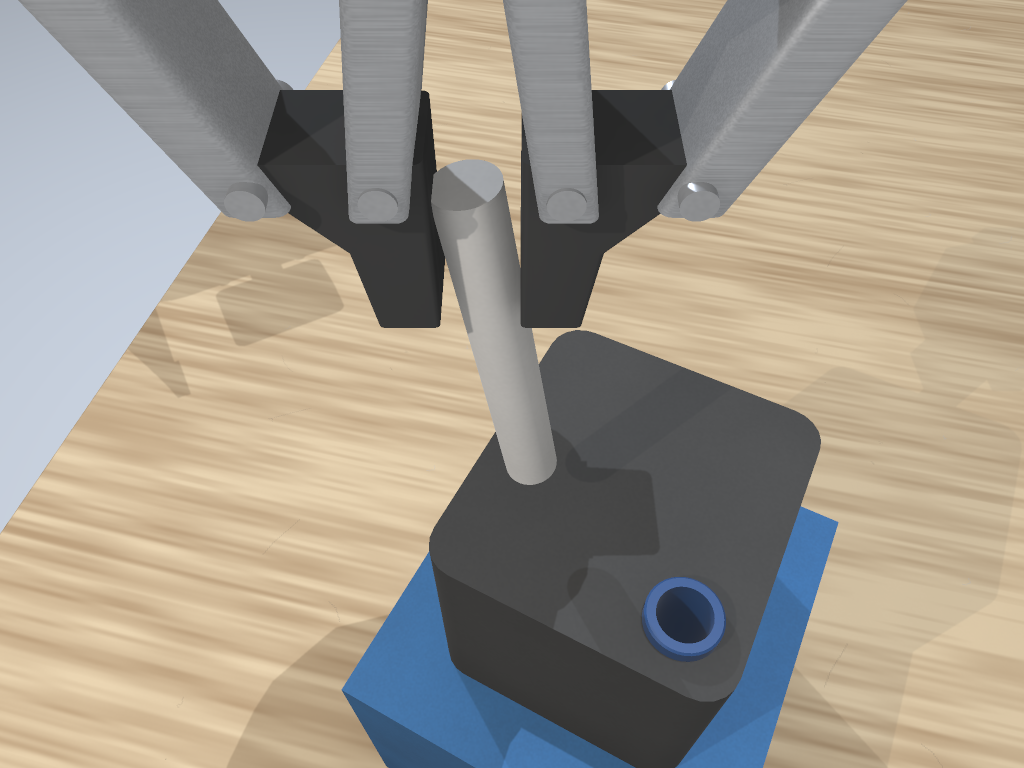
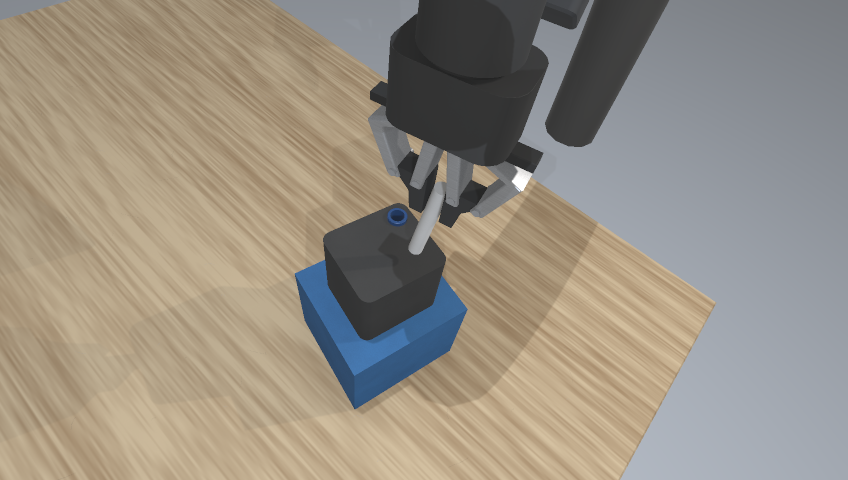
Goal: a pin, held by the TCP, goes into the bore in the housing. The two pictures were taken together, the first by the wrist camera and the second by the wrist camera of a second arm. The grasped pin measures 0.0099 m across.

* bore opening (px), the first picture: (685, 614)
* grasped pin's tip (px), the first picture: (531, 462)
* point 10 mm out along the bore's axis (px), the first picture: (695, 593)
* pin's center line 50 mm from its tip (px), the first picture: (488, 283)
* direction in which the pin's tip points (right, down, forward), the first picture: [0.14, 0.60, 0.79]
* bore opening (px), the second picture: (397, 215)
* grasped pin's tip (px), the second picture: (415, 248)
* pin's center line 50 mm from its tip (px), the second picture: (434, 206)
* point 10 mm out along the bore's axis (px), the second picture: (398, 207)
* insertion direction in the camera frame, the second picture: [-0.12, 0.58, 0.81]
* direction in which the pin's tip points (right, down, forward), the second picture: [-0.24, 0.51, 0.83]
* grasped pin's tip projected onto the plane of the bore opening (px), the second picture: (413, 257)
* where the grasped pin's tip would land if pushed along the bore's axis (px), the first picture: (530, 490)
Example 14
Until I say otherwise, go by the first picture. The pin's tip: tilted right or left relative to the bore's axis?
right
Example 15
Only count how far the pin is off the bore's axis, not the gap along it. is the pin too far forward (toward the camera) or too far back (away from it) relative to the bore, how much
too far back, 18 mm
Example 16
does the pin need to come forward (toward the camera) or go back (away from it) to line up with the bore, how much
forward, 18 mm
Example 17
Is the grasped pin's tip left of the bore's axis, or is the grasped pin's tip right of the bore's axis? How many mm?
left, 34 mm
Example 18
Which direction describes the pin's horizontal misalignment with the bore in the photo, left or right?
Left
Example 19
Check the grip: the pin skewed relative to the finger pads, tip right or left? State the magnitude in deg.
right, 8°
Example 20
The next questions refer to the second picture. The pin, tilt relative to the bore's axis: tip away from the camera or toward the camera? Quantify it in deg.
away, 3°
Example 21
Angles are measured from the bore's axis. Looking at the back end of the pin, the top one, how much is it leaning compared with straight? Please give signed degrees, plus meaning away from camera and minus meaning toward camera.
-3°
